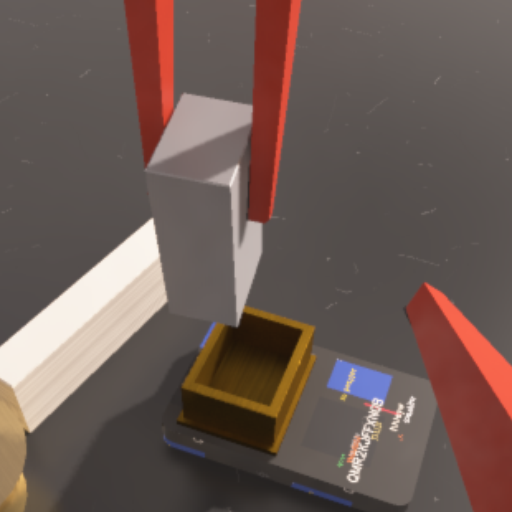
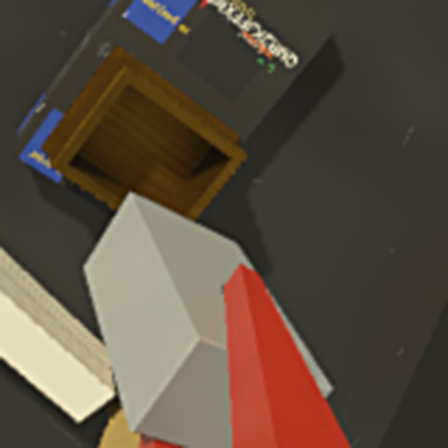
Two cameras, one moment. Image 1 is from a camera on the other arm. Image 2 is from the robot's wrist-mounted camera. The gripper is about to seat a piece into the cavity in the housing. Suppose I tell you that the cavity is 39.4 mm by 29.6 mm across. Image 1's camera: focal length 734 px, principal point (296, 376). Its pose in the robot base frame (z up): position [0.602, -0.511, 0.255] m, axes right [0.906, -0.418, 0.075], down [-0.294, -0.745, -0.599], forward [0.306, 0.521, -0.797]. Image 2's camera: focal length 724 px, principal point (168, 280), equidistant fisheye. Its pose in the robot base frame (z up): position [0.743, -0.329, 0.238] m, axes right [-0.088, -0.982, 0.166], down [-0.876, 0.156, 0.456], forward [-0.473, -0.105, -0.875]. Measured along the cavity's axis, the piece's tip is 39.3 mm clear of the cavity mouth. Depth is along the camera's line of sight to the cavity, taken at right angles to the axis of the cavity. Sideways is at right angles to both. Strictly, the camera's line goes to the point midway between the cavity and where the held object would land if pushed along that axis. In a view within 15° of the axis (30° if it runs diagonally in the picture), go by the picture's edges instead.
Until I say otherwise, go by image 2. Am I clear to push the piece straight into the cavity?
No. Tilt the piece's back end 2° left and 5° towards the camera, pivoting on its tip. Turn it 6° clockwise, as seen from its back end. Move the piece 7.3 mm right and 10.0 mm towards the camera. Then slide it straight in.
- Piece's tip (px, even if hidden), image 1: (217, 283)
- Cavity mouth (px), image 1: (250, 355)
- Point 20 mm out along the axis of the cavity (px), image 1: (252, 320)
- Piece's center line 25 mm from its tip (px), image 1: (212, 231)
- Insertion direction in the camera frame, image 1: [-0.08, 0.60, 0.80]
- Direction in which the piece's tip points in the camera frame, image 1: [-0.04, 0.53, 0.85]
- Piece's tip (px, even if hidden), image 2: (161, 254)
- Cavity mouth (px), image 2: (151, 160)
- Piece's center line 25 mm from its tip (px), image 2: (186, 307)
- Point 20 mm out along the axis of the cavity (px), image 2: (161, 183)
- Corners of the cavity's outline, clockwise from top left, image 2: (128, 83), (232, 158), (172, 233), (67, 164)
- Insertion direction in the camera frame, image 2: [-0.17, -0.46, 0.87]
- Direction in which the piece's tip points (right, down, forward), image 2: [-0.23, -0.50, 0.83]
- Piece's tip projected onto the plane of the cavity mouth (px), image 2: (140, 199)
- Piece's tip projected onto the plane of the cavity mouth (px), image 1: (218, 355)
